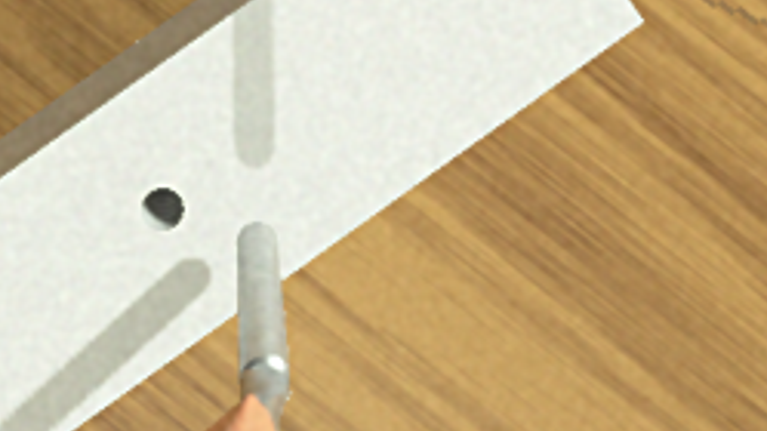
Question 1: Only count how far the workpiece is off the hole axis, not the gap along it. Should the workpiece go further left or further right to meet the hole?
left
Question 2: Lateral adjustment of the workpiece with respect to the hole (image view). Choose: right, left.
Left
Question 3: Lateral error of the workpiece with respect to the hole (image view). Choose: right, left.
Right
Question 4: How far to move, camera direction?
0.7 mm toward the camera.
